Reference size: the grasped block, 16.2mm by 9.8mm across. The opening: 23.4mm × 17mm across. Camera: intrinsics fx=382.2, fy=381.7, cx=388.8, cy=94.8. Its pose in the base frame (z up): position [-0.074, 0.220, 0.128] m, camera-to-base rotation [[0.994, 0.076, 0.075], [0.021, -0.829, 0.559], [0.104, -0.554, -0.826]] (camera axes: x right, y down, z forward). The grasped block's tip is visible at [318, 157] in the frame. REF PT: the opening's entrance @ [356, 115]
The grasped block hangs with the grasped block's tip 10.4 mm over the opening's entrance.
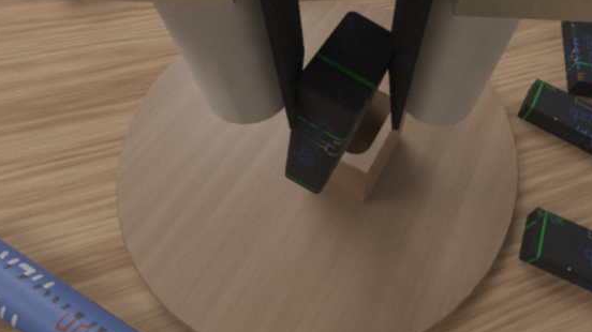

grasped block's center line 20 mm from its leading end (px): [329, 125]
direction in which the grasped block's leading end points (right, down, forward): [-0.27, 0.47, 0.84]
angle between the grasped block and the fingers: 11°
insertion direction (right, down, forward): [-0.10, 0.55, 0.83]
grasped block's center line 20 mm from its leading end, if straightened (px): [313, 116]
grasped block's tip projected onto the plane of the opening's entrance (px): [320, 173]
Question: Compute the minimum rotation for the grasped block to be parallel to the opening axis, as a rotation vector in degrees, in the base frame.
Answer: [-5, -10, 0]
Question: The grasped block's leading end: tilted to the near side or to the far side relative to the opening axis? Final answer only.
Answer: far side
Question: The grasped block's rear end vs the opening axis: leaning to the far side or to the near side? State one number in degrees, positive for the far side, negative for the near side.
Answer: -6
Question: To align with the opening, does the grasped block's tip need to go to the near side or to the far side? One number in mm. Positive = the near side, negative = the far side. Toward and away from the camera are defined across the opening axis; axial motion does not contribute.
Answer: -17.9
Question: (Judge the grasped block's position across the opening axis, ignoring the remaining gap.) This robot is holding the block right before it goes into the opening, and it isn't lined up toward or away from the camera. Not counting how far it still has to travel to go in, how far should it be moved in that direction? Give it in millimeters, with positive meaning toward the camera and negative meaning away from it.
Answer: -17.9 mm
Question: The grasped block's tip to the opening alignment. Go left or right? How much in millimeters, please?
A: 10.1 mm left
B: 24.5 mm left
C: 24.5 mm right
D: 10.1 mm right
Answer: D
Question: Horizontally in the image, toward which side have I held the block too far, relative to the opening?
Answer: The left.
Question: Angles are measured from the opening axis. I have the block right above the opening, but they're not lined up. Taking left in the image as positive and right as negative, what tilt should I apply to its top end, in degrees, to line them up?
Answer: 9°
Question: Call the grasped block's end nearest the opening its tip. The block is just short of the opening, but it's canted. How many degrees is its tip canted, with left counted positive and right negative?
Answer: +9°
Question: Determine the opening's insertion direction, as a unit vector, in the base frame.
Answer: [0.00, 0.00, -1.00]
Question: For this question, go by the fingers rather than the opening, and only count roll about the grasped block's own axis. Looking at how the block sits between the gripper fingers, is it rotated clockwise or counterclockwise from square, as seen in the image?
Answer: Clockwise
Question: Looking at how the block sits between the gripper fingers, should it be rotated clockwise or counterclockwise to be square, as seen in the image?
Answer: Counterclockwise
